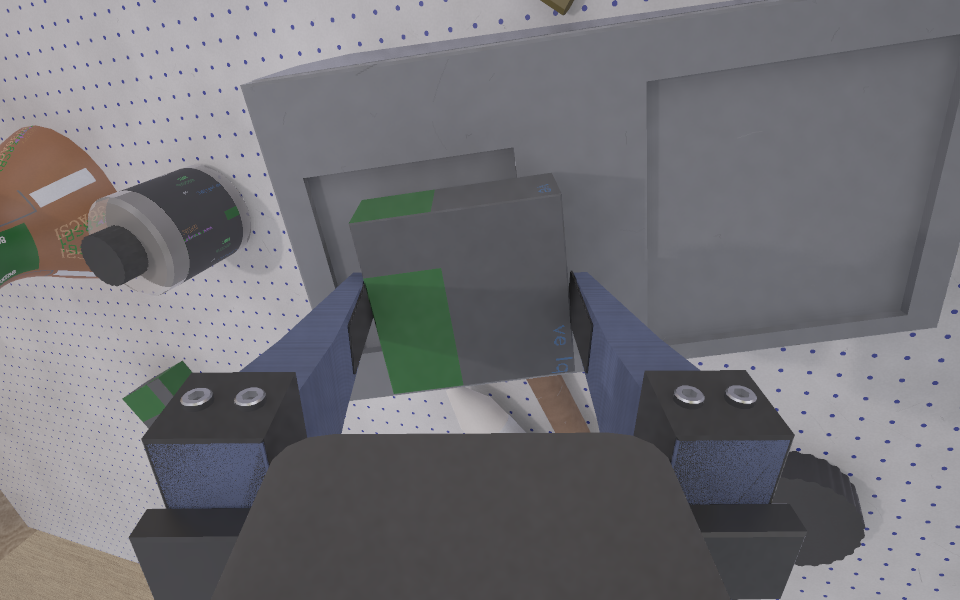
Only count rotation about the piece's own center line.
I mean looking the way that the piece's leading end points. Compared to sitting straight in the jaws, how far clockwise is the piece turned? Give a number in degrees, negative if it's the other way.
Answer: -8.4

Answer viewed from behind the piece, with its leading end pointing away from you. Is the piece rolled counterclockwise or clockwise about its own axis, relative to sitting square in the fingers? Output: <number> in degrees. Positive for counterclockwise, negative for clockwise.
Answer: 8.4
